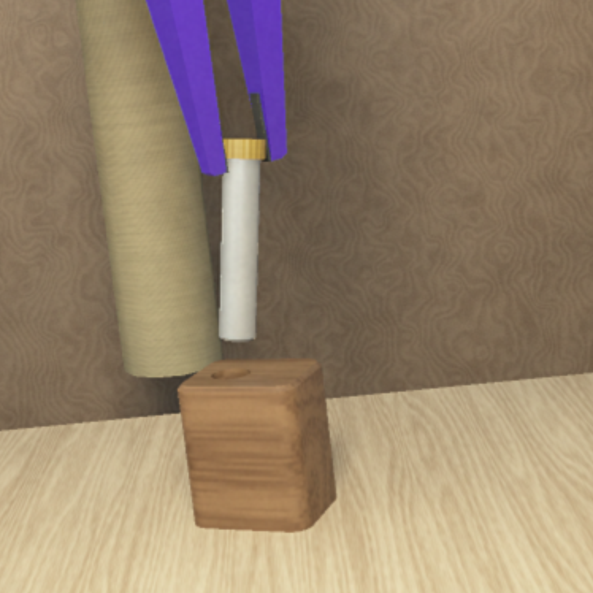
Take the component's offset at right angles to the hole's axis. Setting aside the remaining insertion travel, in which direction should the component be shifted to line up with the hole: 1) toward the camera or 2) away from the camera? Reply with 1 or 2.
1

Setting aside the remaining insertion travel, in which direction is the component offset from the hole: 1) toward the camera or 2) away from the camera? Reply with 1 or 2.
2

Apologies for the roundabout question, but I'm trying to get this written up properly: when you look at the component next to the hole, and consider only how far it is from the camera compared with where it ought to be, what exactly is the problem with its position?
It's too far from the camera

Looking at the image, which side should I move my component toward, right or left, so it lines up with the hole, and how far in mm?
Left, 4.3 mm

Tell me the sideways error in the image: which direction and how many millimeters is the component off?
Right, 4.3 mm

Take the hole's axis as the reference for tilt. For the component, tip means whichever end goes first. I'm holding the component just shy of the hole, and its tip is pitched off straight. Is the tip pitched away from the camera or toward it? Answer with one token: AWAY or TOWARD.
TOWARD

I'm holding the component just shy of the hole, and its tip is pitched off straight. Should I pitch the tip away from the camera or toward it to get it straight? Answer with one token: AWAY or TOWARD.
AWAY

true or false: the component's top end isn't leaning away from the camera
false

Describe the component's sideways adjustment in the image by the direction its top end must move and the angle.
Left, 8°
